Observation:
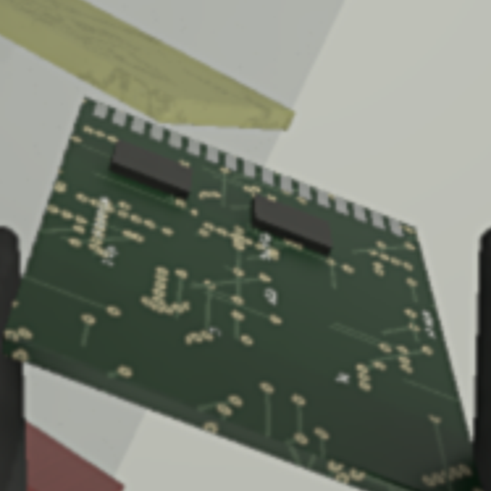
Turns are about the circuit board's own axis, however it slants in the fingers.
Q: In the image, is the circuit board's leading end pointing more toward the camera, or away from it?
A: away
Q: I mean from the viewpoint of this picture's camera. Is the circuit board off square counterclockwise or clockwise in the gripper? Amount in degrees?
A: clockwise, 23°
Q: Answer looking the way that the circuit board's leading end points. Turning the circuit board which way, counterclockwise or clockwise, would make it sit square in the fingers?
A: counterclockwise
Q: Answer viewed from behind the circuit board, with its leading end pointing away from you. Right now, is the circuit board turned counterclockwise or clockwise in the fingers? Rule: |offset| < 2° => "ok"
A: clockwise
